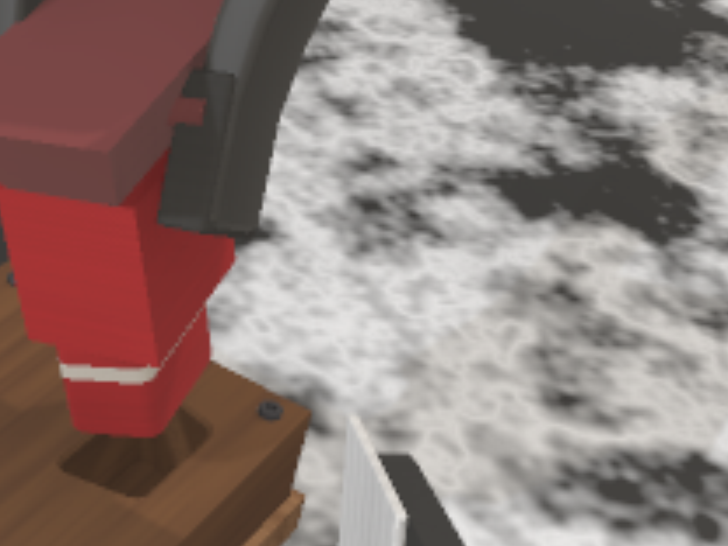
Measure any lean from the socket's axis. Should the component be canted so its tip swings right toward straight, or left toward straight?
Left
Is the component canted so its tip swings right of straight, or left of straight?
Right
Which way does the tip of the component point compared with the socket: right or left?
Right
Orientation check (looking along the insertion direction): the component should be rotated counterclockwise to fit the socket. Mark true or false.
False
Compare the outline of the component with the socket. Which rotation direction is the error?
Counterclockwise
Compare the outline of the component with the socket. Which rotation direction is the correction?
Clockwise
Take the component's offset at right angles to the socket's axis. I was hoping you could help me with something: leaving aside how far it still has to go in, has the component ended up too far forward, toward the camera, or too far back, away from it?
back
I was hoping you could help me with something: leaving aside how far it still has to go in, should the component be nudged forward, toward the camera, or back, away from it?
forward
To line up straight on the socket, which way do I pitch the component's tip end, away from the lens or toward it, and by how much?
Toward the lens, 2.2°
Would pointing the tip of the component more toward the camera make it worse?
No
